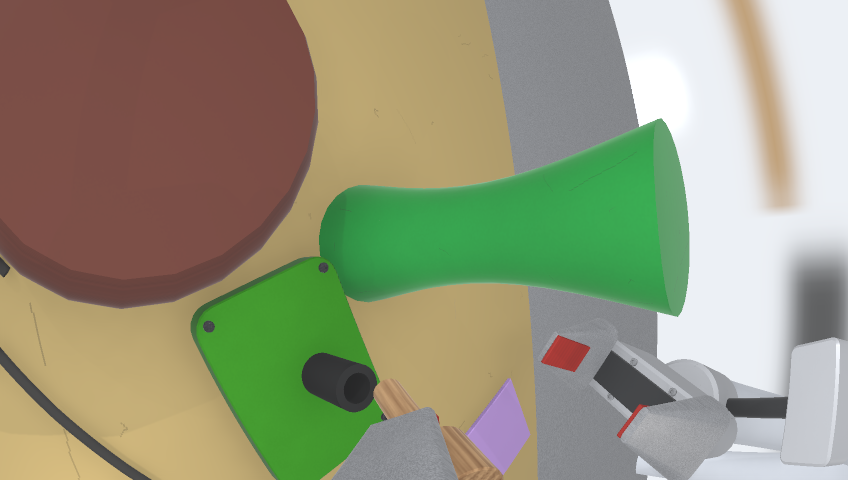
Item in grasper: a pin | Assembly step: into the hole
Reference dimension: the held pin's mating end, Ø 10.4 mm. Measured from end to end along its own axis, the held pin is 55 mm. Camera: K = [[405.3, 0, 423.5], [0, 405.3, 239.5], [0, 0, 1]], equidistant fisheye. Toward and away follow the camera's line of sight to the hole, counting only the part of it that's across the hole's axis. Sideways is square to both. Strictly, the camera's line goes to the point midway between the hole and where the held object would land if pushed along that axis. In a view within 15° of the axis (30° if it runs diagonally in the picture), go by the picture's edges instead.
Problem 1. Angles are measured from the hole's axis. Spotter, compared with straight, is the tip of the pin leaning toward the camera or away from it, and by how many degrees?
Away from the camera, 10°
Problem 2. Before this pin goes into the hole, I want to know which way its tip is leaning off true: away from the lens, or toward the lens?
Away from the lens
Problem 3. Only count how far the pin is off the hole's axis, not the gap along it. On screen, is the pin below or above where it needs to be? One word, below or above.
above
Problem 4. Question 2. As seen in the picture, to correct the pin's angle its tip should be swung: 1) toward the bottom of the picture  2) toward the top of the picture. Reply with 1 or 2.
1
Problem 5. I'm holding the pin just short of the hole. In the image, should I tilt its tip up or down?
Down
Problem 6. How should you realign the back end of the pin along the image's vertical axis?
Tilt it up
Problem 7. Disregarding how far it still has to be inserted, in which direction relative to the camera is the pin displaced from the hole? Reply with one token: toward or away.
away
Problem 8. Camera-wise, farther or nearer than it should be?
Farther
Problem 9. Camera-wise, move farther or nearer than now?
Nearer
